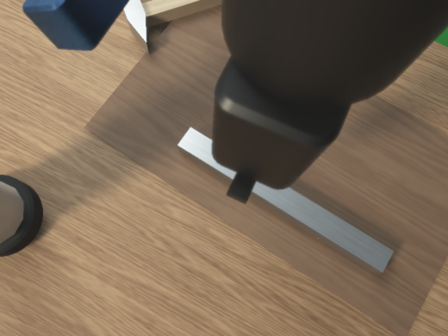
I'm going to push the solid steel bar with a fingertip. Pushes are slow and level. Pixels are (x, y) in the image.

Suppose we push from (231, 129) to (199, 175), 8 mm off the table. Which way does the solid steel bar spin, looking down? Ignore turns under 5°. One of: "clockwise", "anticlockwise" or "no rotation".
anticlockwise
